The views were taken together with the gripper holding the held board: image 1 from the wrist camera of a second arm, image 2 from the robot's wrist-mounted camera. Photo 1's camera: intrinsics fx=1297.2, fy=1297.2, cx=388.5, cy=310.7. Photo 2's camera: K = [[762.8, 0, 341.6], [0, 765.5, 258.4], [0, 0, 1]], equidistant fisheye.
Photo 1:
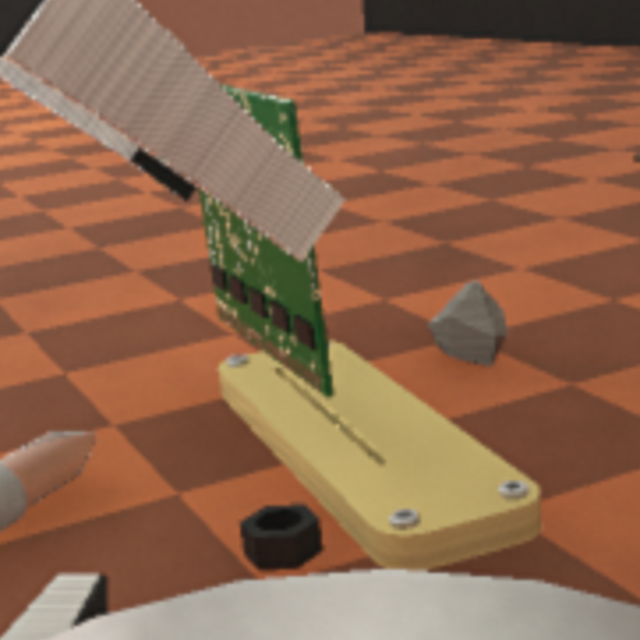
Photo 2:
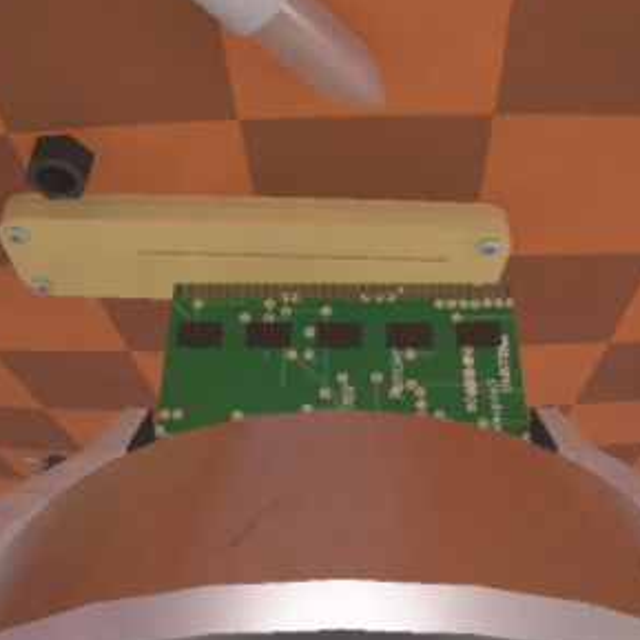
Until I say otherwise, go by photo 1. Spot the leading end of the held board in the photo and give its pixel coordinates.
(270, 354)

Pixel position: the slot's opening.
(324, 409)

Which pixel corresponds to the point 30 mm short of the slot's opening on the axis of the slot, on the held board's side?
(310, 279)

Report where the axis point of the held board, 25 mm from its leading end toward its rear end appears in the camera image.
(254, 246)

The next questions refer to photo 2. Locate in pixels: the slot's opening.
(289, 257)

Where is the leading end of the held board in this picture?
(342, 285)

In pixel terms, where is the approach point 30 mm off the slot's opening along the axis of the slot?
(284, 380)

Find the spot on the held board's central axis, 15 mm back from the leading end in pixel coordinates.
(342, 348)

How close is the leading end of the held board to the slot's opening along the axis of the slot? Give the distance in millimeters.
11.5 mm

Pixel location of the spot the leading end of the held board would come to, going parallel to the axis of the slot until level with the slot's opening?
(342, 239)

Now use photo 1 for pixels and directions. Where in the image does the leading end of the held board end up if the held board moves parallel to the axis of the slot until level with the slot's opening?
(276, 401)

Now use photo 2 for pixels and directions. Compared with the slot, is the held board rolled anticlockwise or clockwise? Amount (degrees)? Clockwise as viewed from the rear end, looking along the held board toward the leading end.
3° anticlockwise

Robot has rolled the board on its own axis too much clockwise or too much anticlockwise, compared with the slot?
anticlockwise

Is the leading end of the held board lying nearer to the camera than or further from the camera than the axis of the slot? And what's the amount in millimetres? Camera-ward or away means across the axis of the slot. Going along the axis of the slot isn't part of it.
7.6 mm nearer

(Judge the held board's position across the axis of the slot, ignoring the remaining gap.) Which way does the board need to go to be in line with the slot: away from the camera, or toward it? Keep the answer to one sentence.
It needs to go away from the camera.

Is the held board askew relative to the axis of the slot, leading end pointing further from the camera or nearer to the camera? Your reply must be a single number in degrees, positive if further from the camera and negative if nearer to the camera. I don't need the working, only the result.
1

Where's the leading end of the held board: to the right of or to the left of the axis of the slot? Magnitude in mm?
11.4 mm right

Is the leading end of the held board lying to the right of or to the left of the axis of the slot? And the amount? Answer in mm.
11.4 mm right
